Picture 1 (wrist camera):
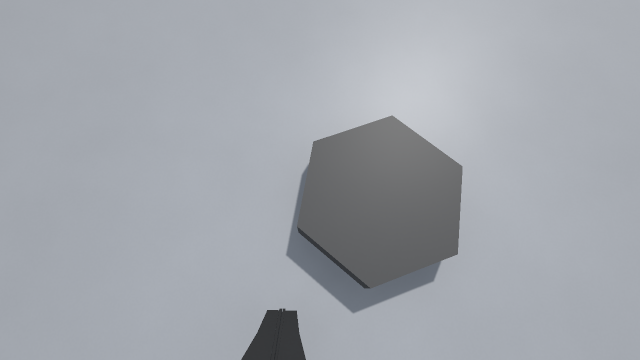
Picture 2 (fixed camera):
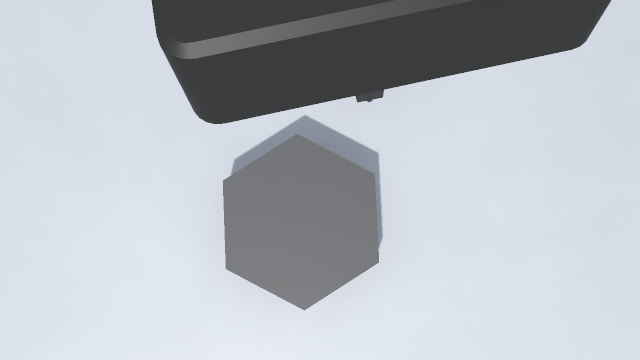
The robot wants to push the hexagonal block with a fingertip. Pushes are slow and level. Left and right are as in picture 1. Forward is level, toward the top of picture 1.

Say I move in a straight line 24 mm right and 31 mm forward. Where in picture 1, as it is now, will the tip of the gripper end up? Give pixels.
(350, 235)

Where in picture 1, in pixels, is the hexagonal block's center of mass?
(378, 200)

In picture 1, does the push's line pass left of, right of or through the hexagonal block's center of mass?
Through it

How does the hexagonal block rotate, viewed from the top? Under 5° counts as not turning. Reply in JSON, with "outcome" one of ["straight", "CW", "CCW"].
{"outcome": "straight"}

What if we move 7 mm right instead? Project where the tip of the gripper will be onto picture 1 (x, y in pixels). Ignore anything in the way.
(303, 327)

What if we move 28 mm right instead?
(366, 327)

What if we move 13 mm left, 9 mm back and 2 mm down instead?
(241, 356)
